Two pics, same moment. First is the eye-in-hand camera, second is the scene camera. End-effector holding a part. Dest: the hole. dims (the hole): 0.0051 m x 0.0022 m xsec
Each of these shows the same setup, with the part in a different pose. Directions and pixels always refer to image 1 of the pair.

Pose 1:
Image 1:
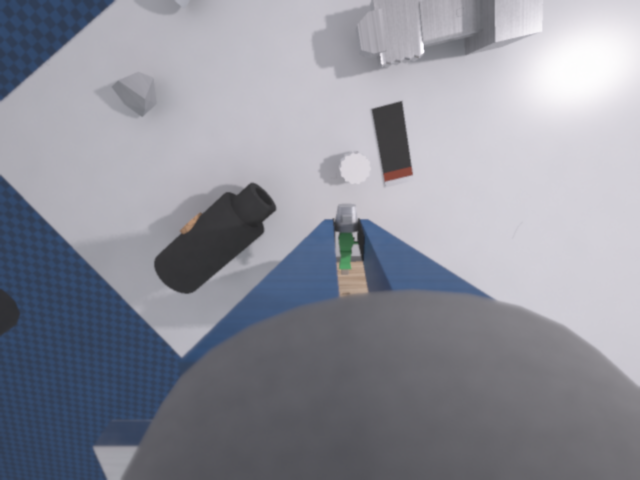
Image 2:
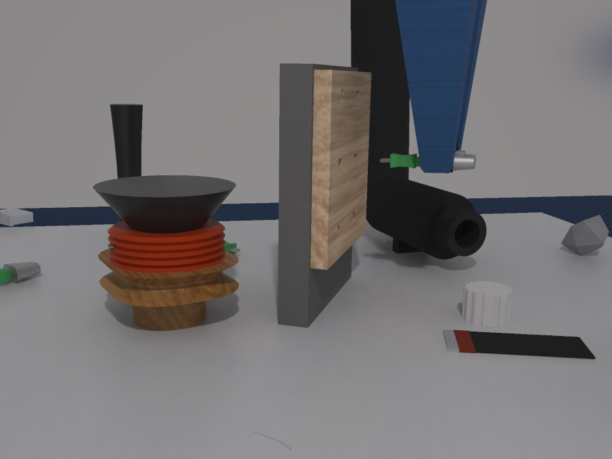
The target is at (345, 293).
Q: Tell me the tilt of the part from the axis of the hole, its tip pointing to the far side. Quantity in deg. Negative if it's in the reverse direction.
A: 2
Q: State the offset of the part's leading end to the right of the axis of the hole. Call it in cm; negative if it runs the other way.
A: 0.00
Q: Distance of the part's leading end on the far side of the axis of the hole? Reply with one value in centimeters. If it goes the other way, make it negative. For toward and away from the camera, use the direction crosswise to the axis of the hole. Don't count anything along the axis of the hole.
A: 0.11
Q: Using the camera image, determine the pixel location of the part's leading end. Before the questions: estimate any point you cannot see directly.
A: (344, 274)
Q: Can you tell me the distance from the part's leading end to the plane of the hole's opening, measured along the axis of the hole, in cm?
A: 1.14 cm

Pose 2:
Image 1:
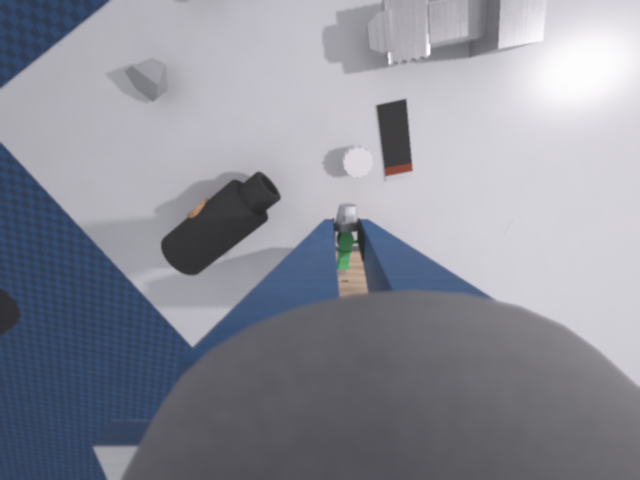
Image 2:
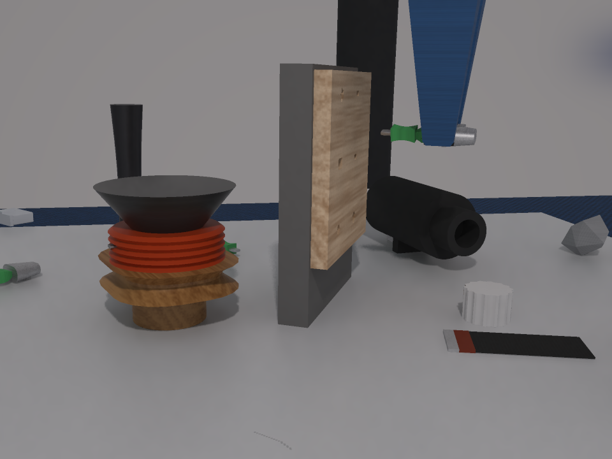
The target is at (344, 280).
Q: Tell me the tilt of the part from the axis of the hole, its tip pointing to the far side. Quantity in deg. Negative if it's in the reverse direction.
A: 0
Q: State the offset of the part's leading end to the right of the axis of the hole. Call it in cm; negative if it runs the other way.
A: -0.14
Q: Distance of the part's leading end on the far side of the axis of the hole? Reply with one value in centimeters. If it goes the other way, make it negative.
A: -1.11
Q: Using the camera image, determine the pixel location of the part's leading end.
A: (341, 274)
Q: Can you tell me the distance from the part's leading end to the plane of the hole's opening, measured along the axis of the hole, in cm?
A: 1.08 cm

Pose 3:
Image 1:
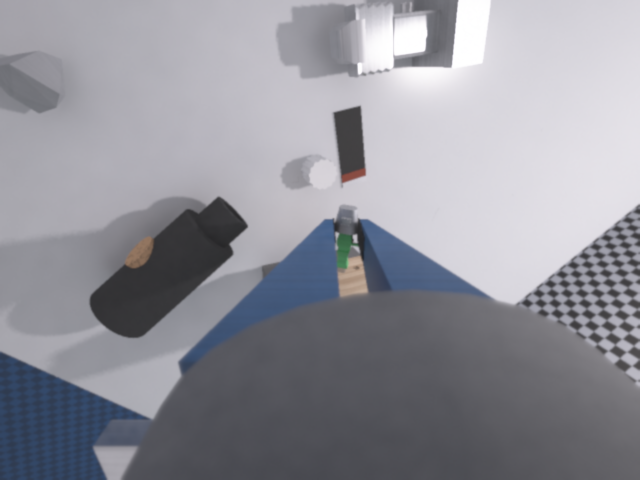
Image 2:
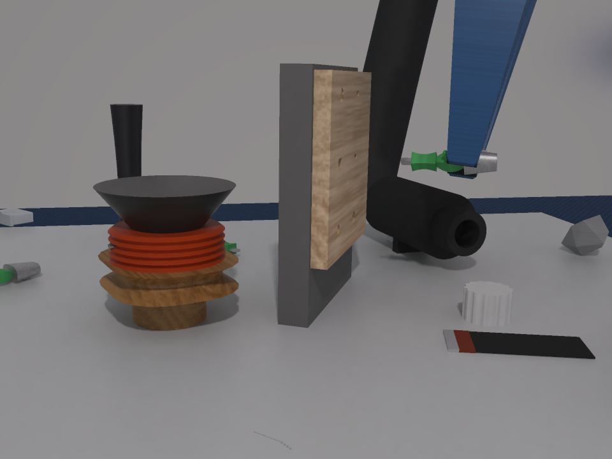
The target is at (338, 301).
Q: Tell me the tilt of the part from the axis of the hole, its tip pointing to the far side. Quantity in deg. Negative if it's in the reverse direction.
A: 2
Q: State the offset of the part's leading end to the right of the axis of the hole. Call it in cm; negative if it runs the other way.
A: 0.01
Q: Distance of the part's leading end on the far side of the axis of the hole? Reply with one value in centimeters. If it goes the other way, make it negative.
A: 0.12
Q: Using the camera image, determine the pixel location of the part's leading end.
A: (341, 272)
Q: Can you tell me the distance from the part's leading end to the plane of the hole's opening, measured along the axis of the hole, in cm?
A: 2.04 cm
